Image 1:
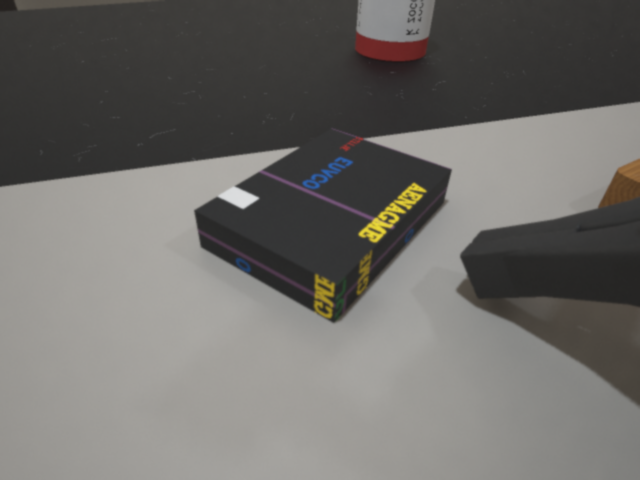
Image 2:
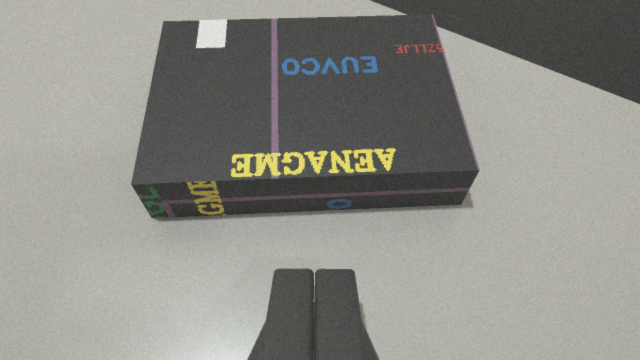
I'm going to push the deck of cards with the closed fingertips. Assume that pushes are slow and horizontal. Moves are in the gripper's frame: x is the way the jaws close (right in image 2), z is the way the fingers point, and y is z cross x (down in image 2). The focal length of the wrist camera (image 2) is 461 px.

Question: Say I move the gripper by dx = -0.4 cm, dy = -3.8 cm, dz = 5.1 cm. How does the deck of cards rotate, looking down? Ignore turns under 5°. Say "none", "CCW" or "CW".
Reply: none

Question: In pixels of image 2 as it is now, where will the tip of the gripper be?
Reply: (302, 99)

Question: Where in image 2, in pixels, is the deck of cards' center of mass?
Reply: (303, 107)
